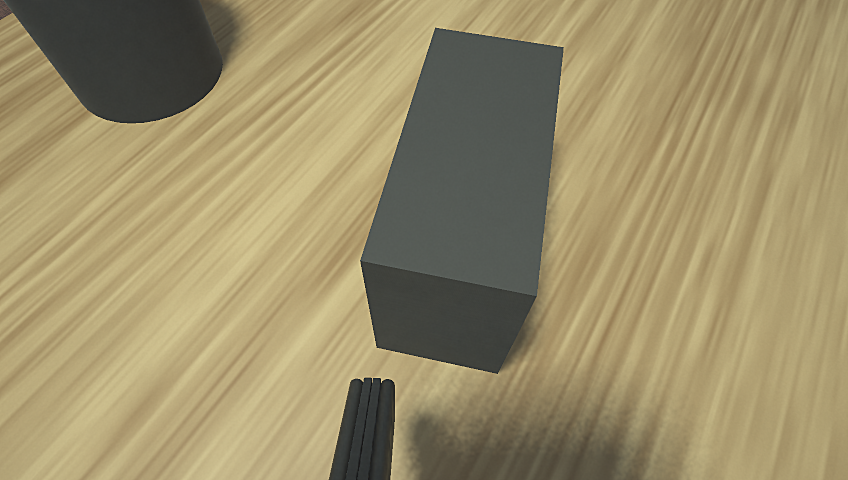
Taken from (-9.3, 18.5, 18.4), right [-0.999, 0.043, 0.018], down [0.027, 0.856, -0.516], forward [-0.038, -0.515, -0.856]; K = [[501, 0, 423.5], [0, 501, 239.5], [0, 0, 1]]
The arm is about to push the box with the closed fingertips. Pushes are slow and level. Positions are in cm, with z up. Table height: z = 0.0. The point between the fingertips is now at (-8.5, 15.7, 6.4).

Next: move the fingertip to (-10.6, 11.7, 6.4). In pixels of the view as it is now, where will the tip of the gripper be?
(451, 251)

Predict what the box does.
It slides along with almost no turn.

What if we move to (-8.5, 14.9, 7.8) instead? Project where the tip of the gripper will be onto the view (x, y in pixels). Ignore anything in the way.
(369, 349)

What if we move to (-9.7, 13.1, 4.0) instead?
(420, 332)

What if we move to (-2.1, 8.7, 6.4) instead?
(161, 172)

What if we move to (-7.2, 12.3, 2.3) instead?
(345, 330)

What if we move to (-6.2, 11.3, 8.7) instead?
(274, 193)

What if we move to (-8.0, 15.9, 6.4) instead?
(353, 413)
